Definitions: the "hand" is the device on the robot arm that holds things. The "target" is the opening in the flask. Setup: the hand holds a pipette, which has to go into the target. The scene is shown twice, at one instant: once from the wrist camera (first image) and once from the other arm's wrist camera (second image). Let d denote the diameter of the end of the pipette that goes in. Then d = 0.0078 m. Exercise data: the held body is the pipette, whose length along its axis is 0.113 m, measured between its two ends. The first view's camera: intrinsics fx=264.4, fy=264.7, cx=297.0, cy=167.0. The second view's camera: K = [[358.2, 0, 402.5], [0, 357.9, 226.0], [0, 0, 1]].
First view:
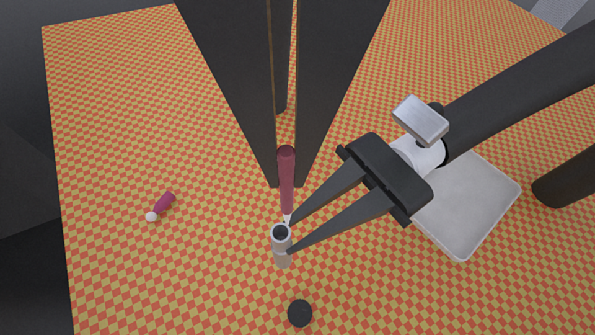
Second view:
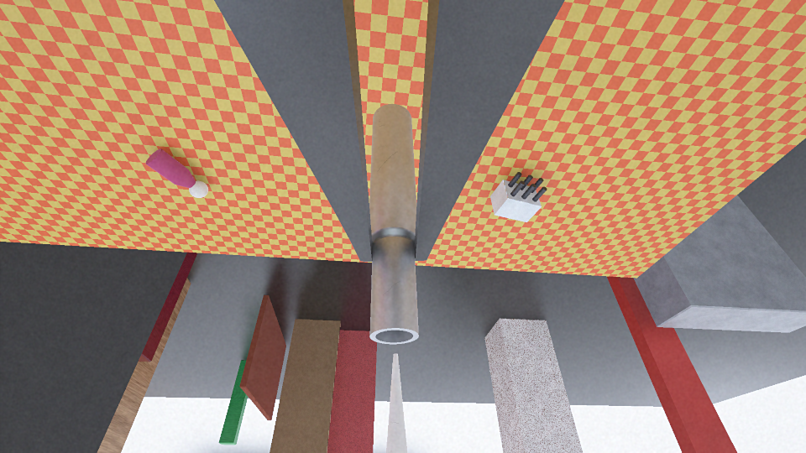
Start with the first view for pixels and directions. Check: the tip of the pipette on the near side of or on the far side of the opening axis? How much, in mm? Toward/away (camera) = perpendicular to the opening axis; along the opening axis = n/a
far side, 3.1 mm
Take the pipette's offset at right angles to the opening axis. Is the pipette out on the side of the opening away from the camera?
Yes
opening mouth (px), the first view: (280,232)
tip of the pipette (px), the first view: (287,225)
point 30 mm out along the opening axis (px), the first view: (279,221)
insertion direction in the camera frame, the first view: [-0.03, 0.49, 0.87]
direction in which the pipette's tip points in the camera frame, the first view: [-0.03, 0.49, 0.87]
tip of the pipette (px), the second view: (395,354)
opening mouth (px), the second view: (394,336)
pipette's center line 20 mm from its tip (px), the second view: (396,421)
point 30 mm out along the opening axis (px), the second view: (395,430)
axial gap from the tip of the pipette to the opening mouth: 8.2 mm
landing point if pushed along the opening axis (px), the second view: (395,330)
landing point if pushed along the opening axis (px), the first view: (287,228)
